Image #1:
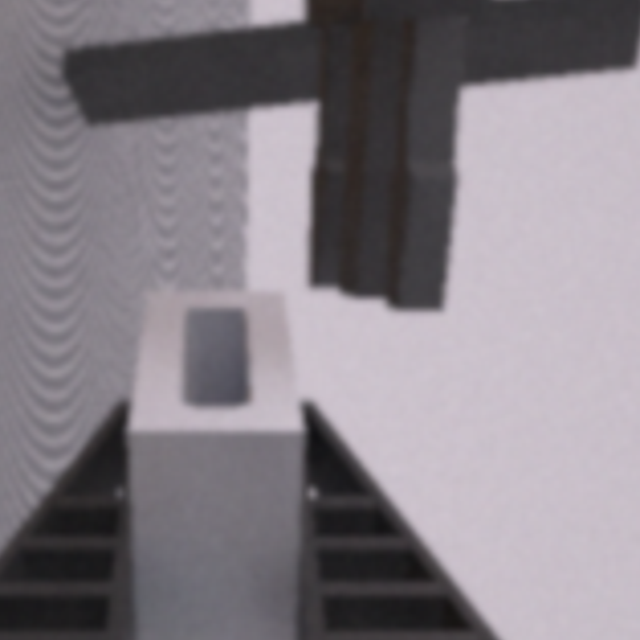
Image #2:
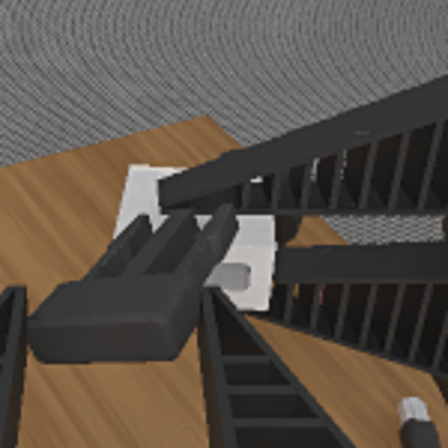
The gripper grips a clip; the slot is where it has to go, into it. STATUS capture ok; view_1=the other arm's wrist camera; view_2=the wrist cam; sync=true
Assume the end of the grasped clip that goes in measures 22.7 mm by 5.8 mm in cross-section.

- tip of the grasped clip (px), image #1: (370, 298)
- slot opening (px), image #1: (216, 352)
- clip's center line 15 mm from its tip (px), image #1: (380, 154)
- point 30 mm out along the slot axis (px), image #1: (216, 70)
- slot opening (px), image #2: (192, 274)
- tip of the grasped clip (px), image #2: (187, 221)
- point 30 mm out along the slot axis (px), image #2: (184, 368)
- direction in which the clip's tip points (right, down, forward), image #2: [0.40, -0.46, 0.79]
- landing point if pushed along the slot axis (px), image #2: (189, 206)
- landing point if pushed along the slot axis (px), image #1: (367, 346)

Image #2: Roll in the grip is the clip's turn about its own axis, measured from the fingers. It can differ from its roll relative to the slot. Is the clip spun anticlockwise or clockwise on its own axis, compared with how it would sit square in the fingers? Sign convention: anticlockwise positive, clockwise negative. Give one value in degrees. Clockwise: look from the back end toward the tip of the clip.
+19

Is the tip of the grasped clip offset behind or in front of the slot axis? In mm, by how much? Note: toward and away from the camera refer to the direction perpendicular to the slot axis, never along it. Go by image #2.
in front, 16 mm

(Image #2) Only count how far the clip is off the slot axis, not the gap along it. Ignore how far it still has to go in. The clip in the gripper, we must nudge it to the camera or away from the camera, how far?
Away from the camera, 16 mm.

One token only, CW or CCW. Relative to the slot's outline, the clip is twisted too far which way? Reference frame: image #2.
CCW

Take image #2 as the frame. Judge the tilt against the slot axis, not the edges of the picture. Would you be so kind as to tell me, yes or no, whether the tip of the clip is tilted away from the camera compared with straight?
Yes

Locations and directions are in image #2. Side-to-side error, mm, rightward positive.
-2 mm

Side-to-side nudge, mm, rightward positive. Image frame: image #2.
2 mm

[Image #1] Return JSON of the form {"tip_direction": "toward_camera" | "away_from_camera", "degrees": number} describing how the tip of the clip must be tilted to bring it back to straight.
{"tip_direction": "away_from_camera", "degrees": 17}
